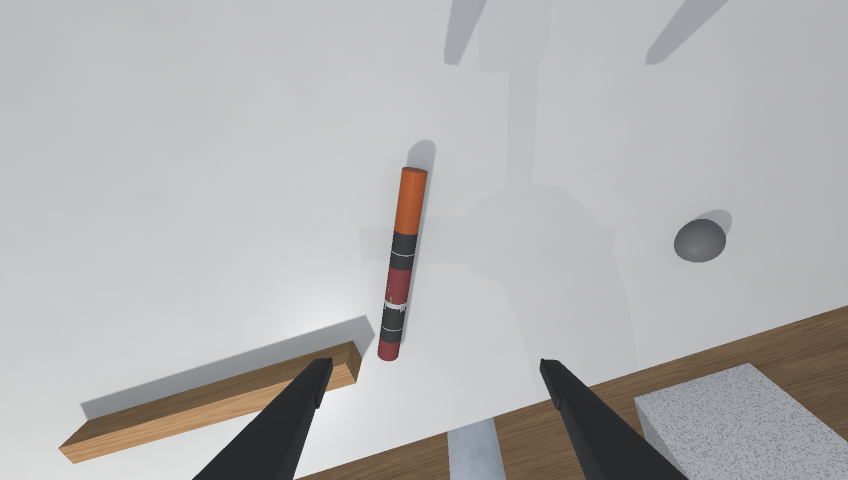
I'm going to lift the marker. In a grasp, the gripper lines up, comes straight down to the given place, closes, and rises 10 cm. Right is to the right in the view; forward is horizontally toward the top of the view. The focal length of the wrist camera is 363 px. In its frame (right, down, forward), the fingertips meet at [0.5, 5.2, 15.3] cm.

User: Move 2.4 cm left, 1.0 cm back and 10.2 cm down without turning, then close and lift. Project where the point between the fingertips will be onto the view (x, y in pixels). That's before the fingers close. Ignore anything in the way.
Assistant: [397, 276]

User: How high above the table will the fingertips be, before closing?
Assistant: 0.7 cm

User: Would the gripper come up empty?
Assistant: No.

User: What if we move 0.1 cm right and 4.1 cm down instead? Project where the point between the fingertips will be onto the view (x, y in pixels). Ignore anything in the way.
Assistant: [436, 310]

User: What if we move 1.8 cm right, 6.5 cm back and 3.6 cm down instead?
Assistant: [465, 413]
